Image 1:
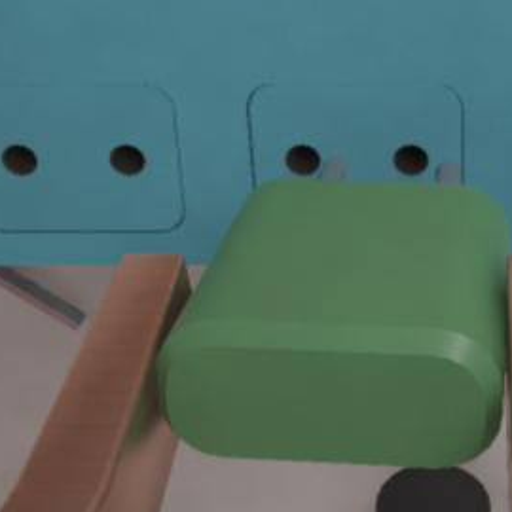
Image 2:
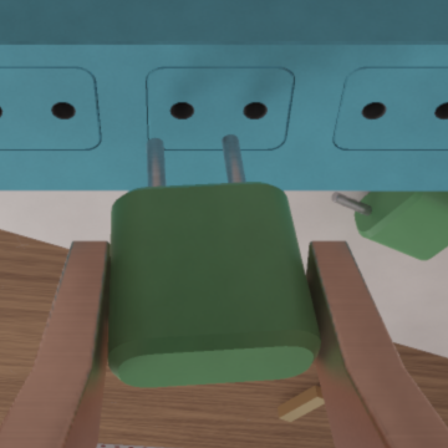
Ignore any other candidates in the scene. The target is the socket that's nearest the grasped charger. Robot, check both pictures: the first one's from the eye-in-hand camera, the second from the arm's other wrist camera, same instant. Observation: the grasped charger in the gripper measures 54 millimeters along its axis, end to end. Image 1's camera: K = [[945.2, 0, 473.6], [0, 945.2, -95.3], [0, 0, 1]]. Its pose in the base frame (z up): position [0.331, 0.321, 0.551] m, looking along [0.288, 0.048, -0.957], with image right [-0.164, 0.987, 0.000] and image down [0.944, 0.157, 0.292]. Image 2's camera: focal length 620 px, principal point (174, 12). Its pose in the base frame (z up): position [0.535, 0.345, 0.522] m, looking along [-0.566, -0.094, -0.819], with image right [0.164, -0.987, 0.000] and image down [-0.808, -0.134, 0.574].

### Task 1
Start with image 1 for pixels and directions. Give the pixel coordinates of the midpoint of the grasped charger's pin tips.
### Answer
(392, 169)
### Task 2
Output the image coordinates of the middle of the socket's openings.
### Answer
(356, 160)
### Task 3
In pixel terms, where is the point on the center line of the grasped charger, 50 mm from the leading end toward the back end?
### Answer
(331, 384)
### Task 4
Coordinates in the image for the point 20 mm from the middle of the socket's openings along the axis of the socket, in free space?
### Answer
(341, 230)
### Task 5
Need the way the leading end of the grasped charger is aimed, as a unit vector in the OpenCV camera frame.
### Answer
[0.06, -0.23, 0.97]
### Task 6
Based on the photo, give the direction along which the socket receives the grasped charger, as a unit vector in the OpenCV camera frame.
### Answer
[0.00, -0.29, 0.96]
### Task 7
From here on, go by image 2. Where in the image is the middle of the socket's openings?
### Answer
(218, 110)
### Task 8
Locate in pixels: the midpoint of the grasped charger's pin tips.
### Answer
(192, 140)
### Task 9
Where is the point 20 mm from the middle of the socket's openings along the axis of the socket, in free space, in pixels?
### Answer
(223, 171)
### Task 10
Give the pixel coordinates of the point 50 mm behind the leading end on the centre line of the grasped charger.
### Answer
(214, 347)
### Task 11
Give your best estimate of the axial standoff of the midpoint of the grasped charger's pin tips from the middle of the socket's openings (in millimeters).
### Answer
7.5 mm
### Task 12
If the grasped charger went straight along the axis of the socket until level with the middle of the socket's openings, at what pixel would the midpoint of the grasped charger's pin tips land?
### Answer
(191, 119)
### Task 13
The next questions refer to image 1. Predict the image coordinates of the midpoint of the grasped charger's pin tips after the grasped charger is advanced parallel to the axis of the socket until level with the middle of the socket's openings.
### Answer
(396, 145)
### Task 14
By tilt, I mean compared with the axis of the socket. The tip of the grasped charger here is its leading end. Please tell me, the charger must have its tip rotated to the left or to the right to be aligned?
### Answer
To the left.
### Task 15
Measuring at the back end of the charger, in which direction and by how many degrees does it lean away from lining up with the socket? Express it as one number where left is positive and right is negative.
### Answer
+4°
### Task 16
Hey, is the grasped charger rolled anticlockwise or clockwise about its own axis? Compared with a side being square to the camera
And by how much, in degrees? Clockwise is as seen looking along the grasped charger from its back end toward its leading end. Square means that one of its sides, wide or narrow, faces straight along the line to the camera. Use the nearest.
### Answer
anticlockwise, 16°
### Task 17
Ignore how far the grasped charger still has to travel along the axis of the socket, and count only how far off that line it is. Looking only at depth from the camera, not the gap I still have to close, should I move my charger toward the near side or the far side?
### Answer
Toward the far side.
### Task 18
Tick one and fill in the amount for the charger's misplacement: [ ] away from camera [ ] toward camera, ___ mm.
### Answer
Toward camera, 4.3 mm
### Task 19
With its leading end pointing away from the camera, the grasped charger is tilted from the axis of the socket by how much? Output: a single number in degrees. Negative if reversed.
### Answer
3
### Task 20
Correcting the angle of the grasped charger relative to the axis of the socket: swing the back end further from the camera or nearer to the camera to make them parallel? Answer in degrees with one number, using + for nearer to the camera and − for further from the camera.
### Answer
-3
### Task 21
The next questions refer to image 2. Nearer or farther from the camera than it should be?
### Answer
farther
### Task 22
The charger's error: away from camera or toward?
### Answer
Away from the camera.
